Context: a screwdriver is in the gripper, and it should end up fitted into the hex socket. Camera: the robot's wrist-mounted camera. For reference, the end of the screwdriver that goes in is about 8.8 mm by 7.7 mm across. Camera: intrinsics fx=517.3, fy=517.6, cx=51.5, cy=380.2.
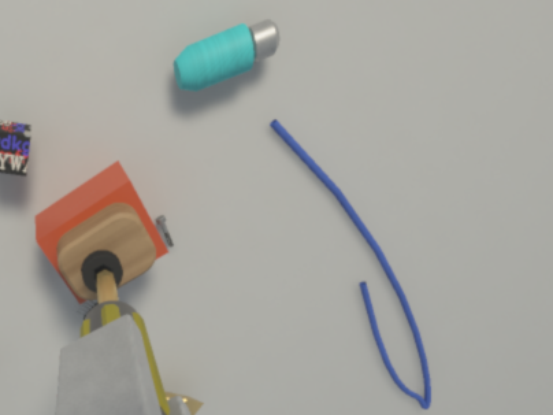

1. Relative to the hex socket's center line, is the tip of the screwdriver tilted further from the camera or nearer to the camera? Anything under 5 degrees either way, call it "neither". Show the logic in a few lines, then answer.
If it were straight, the screwdriver would be seen about 26° from end-on
It's seen about 17° from end-on
Its rear end leans 26 - 17 = 9° nearer to the camera, so its tip points further from the camera
Answer: further
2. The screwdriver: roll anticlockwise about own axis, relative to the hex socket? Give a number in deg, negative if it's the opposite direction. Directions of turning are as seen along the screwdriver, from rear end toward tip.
-1
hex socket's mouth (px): (102, 275)
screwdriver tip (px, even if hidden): (105, 278)
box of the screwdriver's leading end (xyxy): [98, 270, 111, 285]
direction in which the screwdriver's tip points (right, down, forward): [0.05, -0.47, 0.88]
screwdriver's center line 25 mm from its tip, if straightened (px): (111, 301)
